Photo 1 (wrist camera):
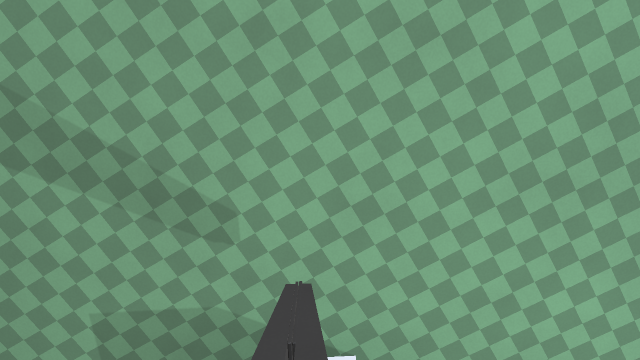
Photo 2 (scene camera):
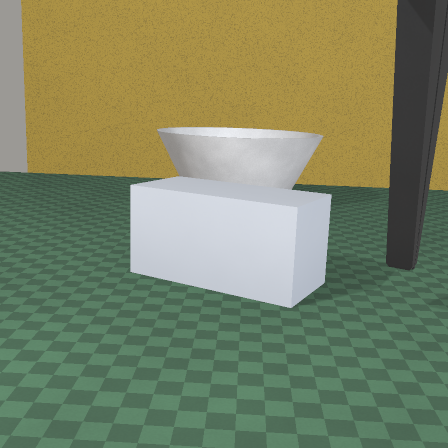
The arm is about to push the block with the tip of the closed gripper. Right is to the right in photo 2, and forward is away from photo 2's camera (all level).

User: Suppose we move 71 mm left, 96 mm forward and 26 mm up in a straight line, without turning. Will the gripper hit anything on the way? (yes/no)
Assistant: yes
